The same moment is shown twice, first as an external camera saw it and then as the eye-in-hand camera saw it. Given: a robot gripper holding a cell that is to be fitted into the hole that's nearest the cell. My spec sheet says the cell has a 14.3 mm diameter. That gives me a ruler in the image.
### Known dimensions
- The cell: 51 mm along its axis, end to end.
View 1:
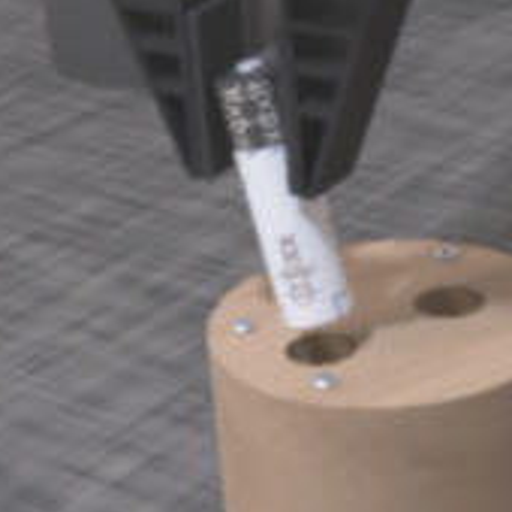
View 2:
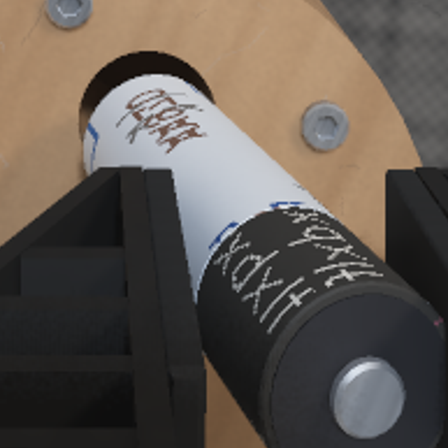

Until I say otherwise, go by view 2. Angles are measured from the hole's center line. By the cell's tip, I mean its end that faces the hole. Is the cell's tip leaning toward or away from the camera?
It's leaning toward the camera.
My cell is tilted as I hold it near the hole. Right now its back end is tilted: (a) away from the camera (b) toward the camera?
a
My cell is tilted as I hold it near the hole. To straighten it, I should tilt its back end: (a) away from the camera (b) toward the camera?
b
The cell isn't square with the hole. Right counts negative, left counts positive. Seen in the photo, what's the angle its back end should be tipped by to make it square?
14°
